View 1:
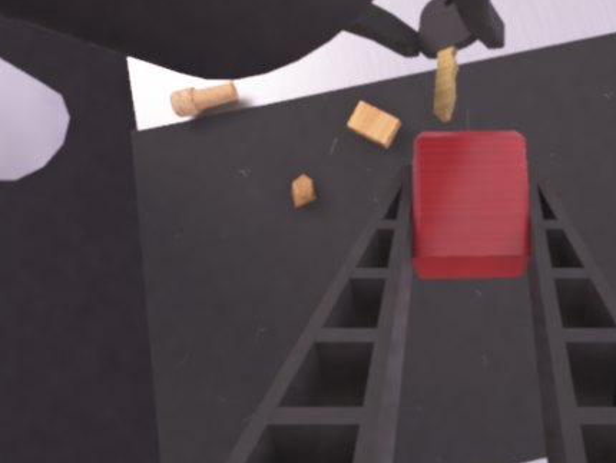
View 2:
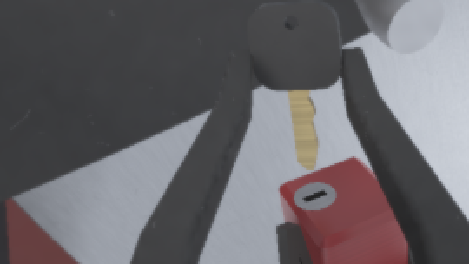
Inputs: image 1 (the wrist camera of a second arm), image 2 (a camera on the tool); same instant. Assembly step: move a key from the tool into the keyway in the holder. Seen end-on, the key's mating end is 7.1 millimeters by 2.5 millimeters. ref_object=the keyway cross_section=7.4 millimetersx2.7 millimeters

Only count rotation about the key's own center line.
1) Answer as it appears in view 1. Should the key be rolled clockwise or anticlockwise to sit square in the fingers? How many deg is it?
clockwise, 13 deg
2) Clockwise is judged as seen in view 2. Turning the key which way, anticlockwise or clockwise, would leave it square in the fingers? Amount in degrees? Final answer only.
anticlockwise, 13 deg
